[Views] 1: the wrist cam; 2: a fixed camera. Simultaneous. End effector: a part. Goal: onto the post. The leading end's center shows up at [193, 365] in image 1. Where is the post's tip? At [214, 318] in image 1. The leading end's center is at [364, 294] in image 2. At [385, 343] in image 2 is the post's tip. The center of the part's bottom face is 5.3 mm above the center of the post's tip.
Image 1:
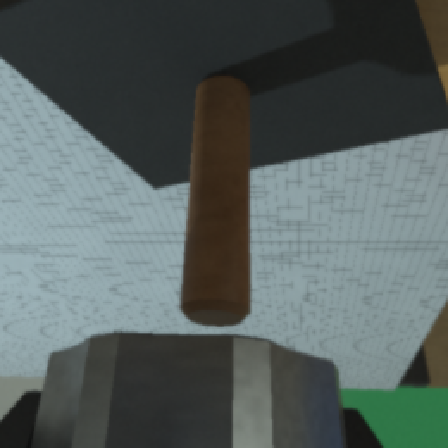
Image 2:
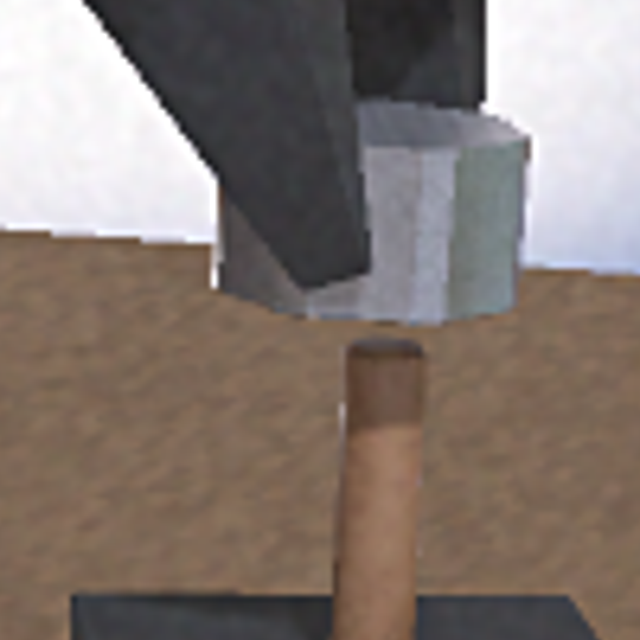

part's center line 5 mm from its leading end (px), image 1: [190, 420]
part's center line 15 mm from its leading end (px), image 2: [375, 149]
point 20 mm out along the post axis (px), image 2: [393, 150]
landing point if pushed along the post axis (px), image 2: [362, 345]
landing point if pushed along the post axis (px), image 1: [196, 313]
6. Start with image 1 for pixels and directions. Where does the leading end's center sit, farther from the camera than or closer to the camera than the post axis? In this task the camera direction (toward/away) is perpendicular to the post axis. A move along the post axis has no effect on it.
closer
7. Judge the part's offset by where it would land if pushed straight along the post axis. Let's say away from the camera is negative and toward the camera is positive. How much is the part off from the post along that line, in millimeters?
+1.7 mm
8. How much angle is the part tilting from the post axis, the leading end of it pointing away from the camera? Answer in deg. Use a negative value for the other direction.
-2
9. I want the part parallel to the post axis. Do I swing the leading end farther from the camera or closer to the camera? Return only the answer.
farther
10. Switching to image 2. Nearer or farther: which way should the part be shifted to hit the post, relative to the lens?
Farther
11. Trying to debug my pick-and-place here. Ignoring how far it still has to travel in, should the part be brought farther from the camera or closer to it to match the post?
Farther
